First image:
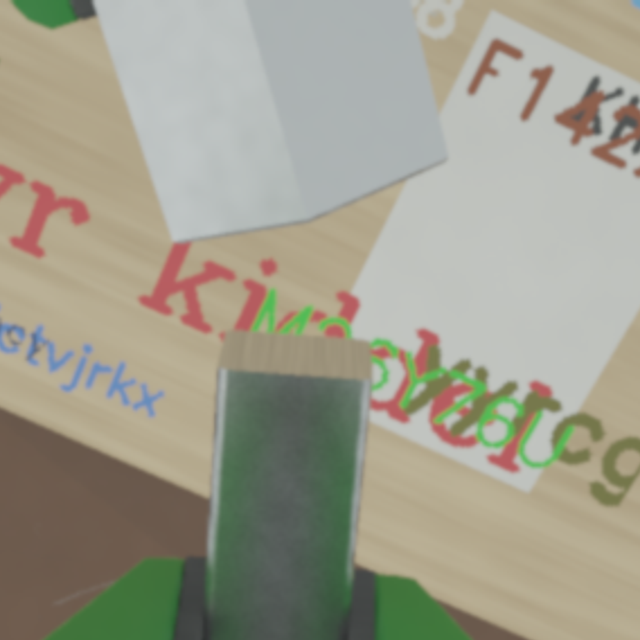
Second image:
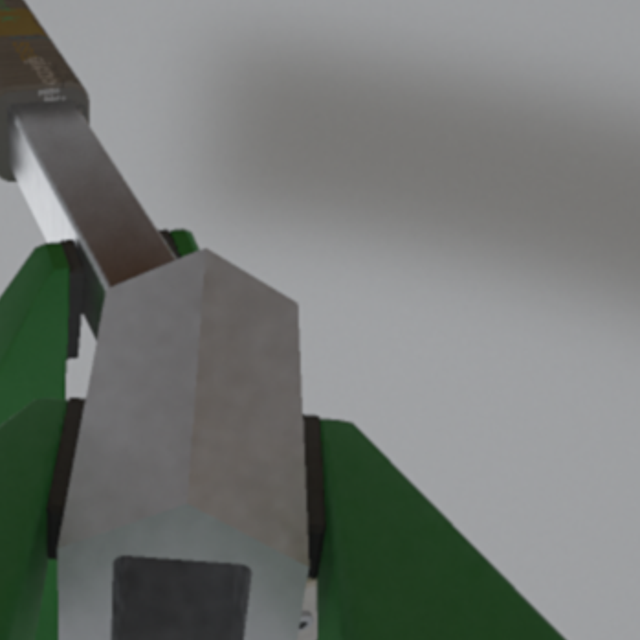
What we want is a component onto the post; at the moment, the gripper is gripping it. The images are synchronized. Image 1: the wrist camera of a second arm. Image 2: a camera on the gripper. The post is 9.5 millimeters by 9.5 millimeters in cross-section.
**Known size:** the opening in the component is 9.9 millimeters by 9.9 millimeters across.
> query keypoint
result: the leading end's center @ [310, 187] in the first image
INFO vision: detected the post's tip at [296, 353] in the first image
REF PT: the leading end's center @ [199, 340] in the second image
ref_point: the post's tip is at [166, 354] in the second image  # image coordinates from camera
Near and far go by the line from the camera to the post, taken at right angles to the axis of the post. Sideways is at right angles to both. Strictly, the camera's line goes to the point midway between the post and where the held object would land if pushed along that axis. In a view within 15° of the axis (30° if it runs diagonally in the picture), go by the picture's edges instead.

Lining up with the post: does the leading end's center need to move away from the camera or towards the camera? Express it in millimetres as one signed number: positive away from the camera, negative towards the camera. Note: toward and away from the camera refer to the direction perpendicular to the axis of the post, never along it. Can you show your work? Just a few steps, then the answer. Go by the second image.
The second image: leading end at [199, 340], post at [166, 354]
The first image: leading end at [310, 187], post at [296, 353]
Let g be the gap along the axis, d the offset away from the second image's camera, and s the offset to the right in the second image
s ≈ 3.4 mm
In the second image it looks 0.4 mm out along the axis: 0.6 g + 0.8 d - 0.02 s = 0.4
In the first image it looks 10.7 mm out along the axis: 0.96 g - 0.23 d + 0.12 s = 10.7
Solving: g = 9.2 mm, d = -6.3 mm
So: 6.3

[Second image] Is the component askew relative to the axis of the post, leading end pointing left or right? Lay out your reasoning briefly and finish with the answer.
Leading end at [199, 340]
30 mm back along its center line: [182, 562]
If it were straight, that would be at [323, 542]
The difference has a component of 130.9 px left
At about 13.13 px/mm, that's 130.9 / 13.13 = 10.0 mm
Its back end leans asin(10.0 / 30) = 19° that way, so its leading end points right
So: right
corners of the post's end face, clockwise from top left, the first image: [226, 329], [369, 339], [373, 380], [216, 368]
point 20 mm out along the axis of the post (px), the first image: [322, 14]
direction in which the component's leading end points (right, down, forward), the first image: [0.30, 0.85, 0.42]
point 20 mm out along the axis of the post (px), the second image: [231, 468]
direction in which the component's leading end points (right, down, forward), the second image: [0.05, -0.62, 0.78]
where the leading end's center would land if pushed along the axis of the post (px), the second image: [170, 293]
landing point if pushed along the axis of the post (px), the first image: [299, 325]

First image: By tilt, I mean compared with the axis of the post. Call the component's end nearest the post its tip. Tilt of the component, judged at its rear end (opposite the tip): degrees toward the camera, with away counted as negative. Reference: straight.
3°

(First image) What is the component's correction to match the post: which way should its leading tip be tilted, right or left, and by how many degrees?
Left, 21 degrees

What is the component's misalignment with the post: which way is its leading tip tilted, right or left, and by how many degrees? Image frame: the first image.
Right, 21 degrees
